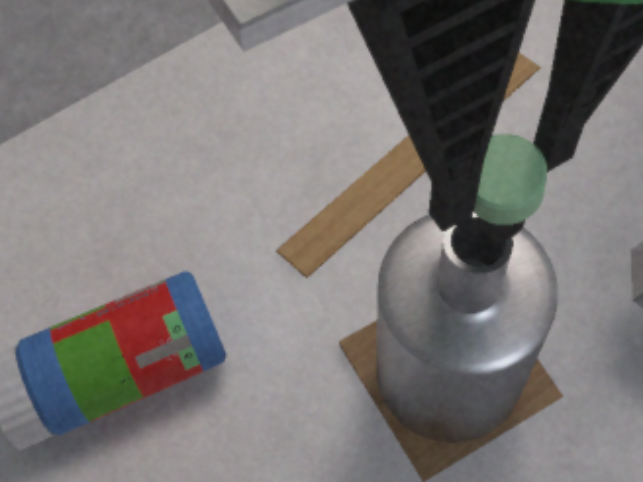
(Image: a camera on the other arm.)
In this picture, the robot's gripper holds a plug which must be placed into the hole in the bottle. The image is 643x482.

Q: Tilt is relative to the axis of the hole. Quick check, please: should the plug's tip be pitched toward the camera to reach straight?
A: Yes

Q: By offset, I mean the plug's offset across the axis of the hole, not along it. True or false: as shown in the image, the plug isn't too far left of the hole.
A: True

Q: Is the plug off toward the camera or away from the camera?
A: away from the camera

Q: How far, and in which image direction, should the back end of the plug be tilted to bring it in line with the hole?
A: 4° to the right

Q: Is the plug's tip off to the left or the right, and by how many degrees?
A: The right, 4°

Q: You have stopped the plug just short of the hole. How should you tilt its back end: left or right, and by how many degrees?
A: Right, 4°
